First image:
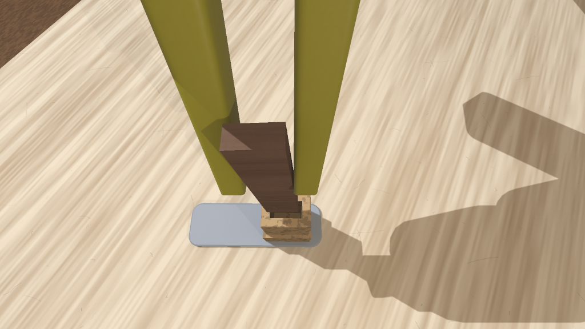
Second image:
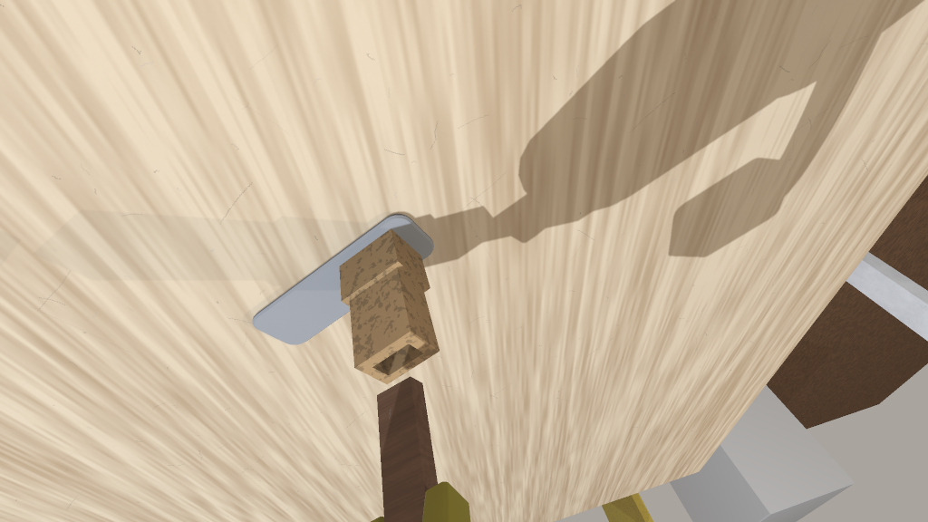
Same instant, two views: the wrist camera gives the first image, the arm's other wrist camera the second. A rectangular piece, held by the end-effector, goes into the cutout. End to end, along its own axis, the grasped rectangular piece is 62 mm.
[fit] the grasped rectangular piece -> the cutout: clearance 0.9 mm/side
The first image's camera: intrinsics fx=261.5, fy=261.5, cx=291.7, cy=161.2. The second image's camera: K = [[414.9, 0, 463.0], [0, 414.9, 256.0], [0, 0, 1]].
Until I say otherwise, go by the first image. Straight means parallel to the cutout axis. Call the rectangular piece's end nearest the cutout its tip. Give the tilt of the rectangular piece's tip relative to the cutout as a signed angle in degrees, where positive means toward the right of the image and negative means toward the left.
+4°
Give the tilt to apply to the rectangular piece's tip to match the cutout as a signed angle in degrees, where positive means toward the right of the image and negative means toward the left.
-4°
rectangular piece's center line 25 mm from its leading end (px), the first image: (275, 188)
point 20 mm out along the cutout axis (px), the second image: (408, 417)
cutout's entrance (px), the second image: (398, 360)
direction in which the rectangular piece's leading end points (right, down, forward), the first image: [0.06, 0.37, 0.93]
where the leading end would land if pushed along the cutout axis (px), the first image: (283, 209)
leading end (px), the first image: (282, 204)
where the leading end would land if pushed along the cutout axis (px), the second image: (395, 362)
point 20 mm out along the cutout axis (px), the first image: (285, 199)
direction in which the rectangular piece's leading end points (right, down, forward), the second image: [-0.20, -0.67, 0.71]
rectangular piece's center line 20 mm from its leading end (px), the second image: (406, 455)
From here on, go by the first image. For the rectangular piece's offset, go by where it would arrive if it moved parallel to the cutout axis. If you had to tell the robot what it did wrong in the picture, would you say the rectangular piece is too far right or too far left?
I'd say it's too far left.
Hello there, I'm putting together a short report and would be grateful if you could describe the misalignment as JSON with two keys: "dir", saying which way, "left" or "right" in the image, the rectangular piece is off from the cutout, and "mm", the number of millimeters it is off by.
{"dir": "left", "mm": 1.3}
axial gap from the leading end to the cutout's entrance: 10.0 mm
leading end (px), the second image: (399, 389)
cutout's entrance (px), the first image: (286, 209)
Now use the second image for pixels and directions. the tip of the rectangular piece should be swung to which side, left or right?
left
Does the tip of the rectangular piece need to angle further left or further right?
Further left
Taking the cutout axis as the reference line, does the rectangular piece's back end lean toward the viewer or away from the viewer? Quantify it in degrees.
2° away
